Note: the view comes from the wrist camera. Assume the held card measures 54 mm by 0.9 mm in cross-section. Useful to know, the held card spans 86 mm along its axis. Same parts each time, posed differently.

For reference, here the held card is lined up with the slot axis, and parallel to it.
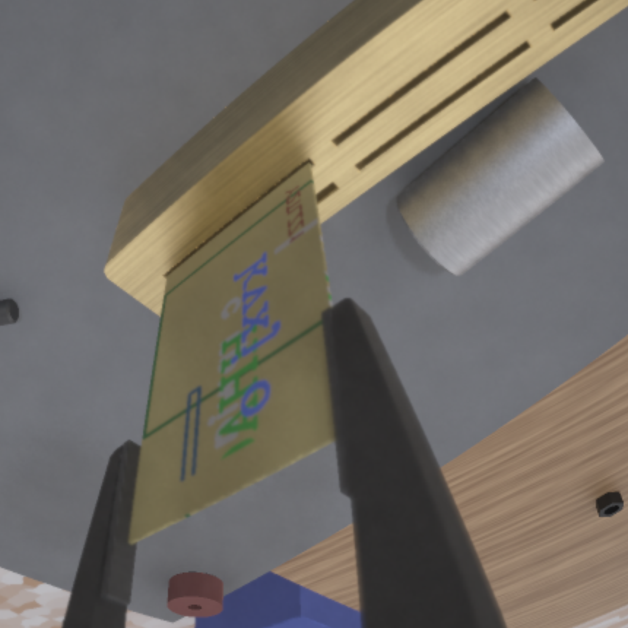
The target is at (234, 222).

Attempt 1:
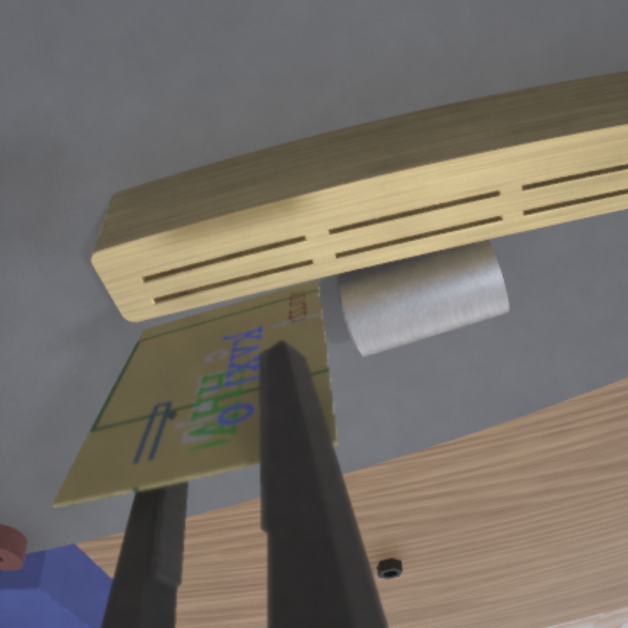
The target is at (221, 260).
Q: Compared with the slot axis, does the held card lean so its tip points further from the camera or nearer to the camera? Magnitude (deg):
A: 20 degrees further
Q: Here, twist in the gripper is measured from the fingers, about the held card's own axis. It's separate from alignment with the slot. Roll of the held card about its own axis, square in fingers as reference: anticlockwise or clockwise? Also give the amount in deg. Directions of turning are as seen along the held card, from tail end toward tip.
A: 23 degrees clockwise
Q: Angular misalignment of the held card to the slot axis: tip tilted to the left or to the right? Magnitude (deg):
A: 5 degrees right
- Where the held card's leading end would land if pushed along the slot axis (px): (230, 261)
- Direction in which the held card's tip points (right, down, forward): [0.05, -0.39, 0.92]

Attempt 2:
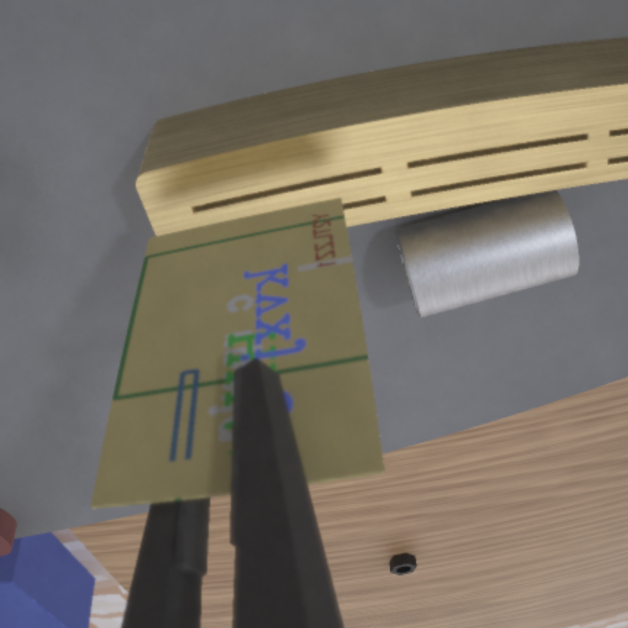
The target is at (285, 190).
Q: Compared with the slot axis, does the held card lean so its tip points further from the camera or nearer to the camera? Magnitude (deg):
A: 0 degrees
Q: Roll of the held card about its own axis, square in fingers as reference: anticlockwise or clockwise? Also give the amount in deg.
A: 29 degrees clockwise
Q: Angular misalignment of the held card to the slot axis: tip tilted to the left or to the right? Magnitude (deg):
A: 1 degree right
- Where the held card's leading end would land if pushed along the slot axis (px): (243, 198)
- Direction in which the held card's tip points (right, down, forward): [0.02, -0.69, 0.73]
